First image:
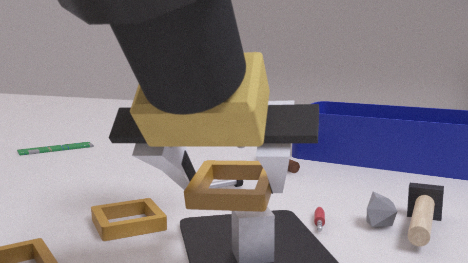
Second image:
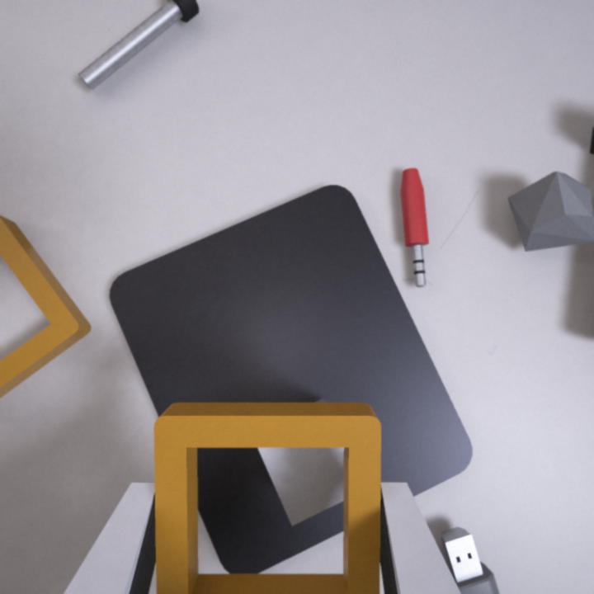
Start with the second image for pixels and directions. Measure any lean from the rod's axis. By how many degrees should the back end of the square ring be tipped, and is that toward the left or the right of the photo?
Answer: 2°, toward the right.
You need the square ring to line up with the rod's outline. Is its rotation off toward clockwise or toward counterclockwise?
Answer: It's off toward clockwise.
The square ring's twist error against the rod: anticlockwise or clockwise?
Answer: The twist error is clockwise.
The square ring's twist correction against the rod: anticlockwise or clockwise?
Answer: The twist correction is anticlockwise.
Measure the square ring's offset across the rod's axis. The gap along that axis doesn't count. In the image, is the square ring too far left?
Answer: Yes
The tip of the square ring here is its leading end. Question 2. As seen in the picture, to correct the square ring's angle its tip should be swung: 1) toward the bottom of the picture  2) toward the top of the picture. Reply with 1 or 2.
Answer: 1
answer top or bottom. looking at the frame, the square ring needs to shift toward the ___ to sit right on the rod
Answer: top
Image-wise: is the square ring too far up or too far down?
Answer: Too far down
